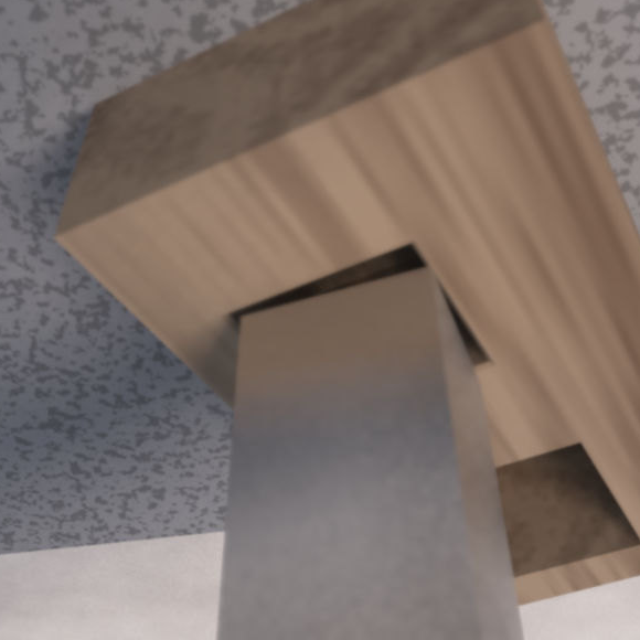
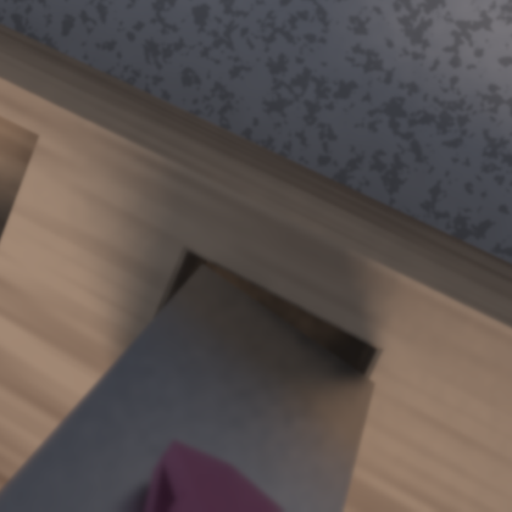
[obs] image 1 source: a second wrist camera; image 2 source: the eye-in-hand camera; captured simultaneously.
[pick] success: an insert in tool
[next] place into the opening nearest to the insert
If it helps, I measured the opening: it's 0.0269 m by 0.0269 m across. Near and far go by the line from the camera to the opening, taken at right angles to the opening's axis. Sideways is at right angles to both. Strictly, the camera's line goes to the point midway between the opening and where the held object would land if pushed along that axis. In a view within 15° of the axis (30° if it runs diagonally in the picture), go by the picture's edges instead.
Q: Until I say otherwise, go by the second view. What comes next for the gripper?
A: Roll the insert 8 degrees counterclockwise, as seen from its rear end. Then slide it straight in.
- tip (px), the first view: [366, 345]
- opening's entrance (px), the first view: [363, 341]
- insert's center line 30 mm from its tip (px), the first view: [377, 555]
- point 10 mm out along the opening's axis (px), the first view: [366, 401]
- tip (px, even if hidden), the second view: [238, 393]
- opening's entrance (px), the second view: [239, 385]
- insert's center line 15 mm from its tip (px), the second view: [209, 445]
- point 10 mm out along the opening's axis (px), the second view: [221, 418]
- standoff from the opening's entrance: 1.2 mm
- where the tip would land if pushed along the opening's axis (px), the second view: [240, 390]
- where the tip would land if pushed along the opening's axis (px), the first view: [365, 339]
